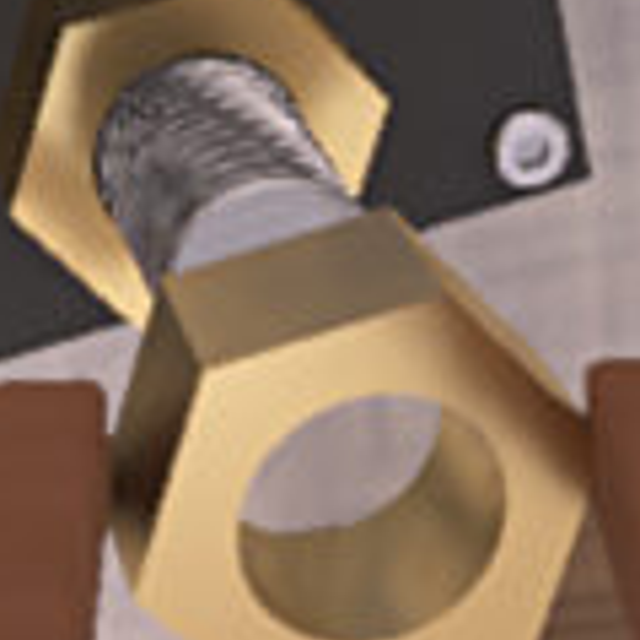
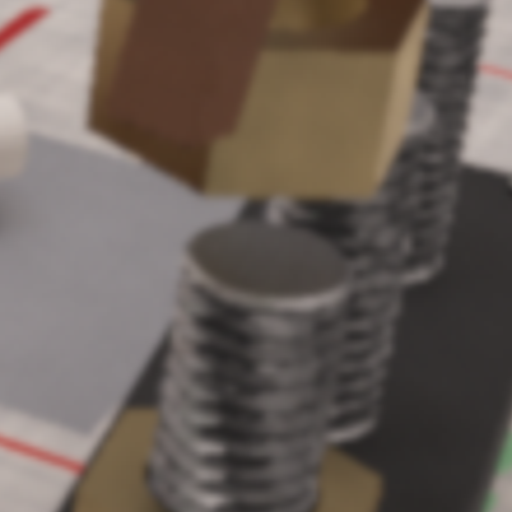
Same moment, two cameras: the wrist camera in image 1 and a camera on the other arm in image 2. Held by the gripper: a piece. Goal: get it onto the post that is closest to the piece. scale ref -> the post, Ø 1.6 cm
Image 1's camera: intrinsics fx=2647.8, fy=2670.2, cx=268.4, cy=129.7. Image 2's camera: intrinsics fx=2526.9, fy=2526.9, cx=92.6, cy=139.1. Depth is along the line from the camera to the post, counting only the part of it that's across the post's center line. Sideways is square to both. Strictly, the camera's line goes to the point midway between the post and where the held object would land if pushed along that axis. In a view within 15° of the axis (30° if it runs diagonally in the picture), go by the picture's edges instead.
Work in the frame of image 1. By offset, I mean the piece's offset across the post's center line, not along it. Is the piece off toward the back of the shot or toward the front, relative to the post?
Toward the back
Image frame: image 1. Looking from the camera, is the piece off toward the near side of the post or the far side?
Far side
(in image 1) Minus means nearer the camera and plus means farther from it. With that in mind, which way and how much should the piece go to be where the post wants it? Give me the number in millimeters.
-3.5 mm
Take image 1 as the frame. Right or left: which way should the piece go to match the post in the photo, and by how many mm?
Right, 1.8 mm
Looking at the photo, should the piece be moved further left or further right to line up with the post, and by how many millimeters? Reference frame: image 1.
Further right, 1.8 mm
